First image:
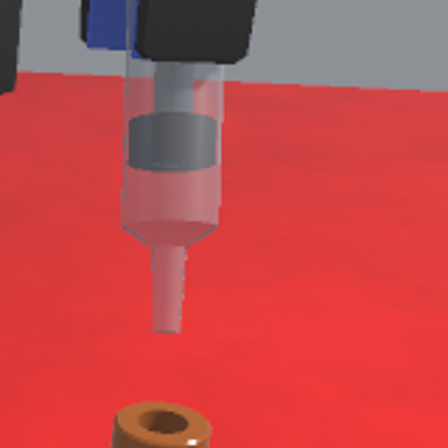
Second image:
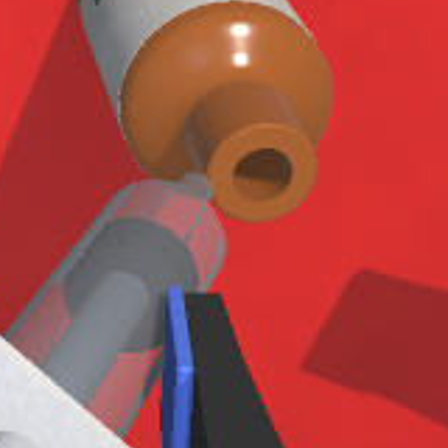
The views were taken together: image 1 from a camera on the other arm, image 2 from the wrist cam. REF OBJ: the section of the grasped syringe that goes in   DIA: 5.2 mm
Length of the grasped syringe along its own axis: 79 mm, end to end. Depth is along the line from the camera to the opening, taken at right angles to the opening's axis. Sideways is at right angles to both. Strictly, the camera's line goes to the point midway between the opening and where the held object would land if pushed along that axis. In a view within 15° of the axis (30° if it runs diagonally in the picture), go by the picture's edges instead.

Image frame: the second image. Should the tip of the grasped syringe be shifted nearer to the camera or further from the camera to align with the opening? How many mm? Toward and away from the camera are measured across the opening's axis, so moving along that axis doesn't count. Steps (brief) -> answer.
The second image: leading end at (195, 188), opening at (262, 175)
The first image: leading end at (166, 333), opening at (162, 421)
Let g be the gap along the axis, d the offset away from the second image's camera, and s the offset to the right in the second image
s ≈ -8.0 mm
In the second image it looks -2.1 mm out along the axis: 0.52 g + 0.85 d + 0.03 s = -2.1
In the first image it looks 13.2 mm out along the axis: 0.9 g - 0.33 d - 0.28 s = 13.2
Solving: g = 9.3 mm, d = -7.9 mm
Final answer: further, 7.9 mm
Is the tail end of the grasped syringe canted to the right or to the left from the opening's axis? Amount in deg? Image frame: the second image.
left, 21°
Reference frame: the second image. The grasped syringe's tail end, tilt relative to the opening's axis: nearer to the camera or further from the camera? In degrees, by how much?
nearer, 17°
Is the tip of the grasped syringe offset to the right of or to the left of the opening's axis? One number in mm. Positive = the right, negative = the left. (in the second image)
-8.0
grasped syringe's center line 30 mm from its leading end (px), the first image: (172, 128)
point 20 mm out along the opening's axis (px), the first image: (179, 292)
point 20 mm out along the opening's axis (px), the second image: (304, 255)
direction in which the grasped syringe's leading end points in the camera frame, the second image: [0.40, -0.37, 0.84]
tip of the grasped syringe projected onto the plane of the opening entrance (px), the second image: (180, 153)
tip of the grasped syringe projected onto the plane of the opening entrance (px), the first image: (159, 389)
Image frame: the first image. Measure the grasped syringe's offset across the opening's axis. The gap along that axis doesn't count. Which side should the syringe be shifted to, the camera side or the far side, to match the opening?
The camera side, 11.2 mm.
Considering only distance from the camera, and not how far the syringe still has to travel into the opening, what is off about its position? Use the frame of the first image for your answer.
It is too far from the camera
